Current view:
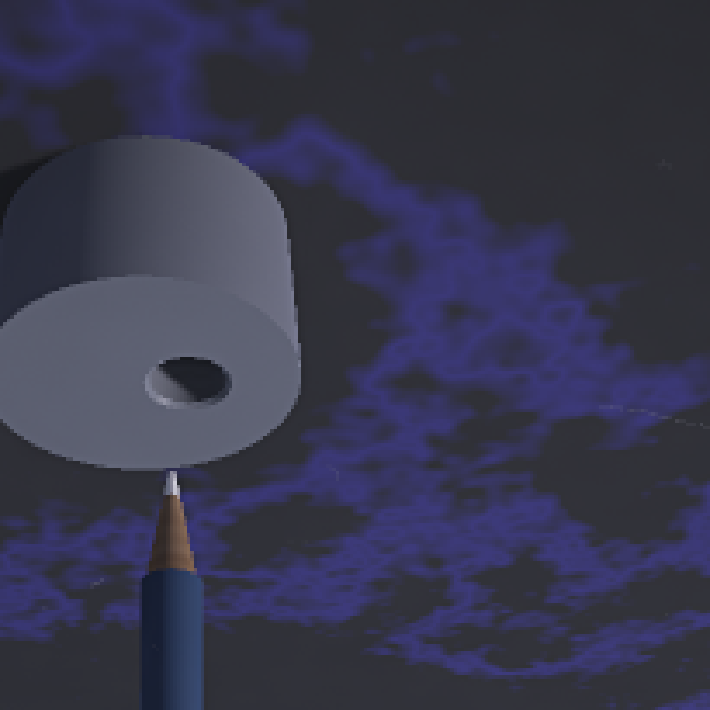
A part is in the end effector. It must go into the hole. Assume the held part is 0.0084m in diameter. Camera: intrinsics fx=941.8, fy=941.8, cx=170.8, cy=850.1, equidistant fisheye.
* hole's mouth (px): [188, 384]
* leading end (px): [171, 472]
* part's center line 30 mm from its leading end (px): [171, 660]
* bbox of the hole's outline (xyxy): [149, 360, 226, 406]
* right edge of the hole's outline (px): [226, 384]
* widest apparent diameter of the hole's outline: 77 px
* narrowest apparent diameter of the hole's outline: 46 px
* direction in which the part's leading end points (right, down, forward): [0.00, -0.98, 0.18]
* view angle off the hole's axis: 51°
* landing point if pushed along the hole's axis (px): [171, 359]
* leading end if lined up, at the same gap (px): [189, 495]
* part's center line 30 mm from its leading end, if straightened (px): [171, 660]
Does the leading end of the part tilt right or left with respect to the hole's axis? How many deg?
0°
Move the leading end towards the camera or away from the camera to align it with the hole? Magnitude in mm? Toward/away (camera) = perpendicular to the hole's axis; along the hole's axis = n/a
away, 6.4 mm
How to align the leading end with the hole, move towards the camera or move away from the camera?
away
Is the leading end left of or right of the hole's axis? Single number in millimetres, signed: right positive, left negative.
-2.7
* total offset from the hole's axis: 6.9 mm
